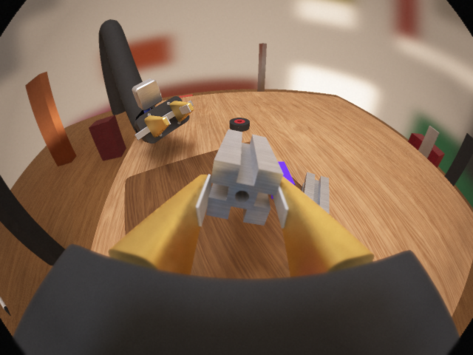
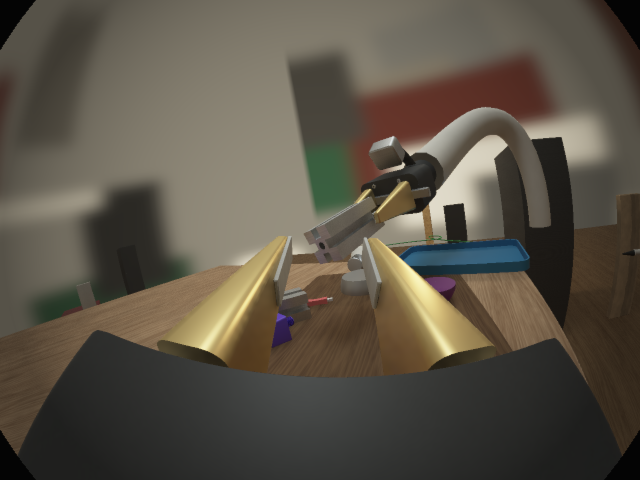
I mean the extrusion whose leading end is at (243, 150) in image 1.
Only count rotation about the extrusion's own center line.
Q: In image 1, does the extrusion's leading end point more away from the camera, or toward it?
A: away
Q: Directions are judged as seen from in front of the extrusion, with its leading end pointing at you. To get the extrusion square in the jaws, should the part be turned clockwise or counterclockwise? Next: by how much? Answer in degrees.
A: 11 deg clockwise
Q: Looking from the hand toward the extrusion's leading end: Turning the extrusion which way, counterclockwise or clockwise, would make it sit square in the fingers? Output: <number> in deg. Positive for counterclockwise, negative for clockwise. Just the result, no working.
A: 11
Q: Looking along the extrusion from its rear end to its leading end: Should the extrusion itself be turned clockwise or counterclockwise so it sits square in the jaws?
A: counterclockwise
